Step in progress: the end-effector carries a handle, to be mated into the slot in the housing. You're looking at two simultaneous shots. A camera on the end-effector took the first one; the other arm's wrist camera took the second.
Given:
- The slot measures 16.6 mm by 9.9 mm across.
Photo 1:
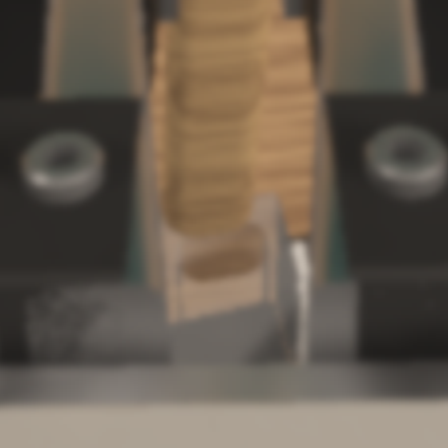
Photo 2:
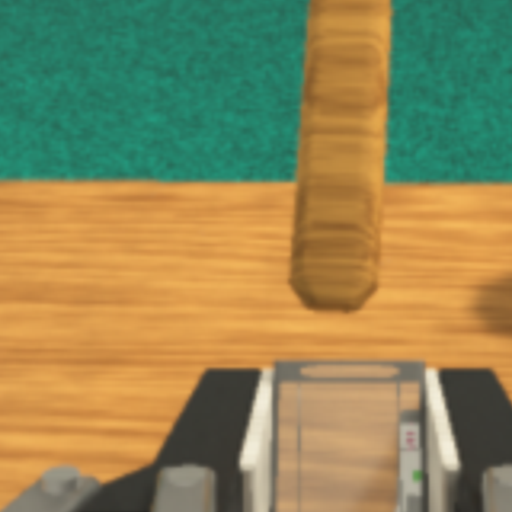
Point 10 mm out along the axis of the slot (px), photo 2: (349, 313)
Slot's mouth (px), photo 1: (222, 250)

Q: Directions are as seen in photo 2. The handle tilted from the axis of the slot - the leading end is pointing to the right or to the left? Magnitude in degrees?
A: Left, 3.0°

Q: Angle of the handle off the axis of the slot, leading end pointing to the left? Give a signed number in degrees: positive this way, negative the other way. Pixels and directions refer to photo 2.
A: 3.0
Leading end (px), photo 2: (332, 308)

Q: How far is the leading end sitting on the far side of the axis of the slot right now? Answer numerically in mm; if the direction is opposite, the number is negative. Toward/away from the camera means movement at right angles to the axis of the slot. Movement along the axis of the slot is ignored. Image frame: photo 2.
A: 0
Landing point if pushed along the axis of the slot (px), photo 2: (331, 371)

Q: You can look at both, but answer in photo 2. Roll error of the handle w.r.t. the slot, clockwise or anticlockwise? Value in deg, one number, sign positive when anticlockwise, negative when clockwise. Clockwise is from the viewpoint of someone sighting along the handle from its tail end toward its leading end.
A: -4.1

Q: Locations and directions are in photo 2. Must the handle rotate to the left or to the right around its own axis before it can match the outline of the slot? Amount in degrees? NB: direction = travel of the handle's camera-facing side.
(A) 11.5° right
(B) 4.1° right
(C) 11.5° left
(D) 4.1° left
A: B

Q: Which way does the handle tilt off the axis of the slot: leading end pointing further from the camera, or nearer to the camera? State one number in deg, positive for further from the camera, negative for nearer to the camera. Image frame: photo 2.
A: 0.3
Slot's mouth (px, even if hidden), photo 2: (349, 371)
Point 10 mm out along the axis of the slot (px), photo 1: (222, 218)
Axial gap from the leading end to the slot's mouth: 11 mm

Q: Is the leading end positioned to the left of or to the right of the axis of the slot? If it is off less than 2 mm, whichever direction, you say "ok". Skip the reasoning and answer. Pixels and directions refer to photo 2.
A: Left

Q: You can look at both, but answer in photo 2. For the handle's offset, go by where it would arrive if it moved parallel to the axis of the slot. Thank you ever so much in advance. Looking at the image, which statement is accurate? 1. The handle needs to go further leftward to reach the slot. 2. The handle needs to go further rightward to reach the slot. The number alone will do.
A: 2
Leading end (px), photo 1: (206, 222)
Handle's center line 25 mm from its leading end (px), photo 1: (211, 132)
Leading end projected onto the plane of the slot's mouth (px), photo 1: (207, 256)

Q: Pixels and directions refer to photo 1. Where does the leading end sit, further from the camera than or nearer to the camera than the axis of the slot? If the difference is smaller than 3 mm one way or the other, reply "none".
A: none
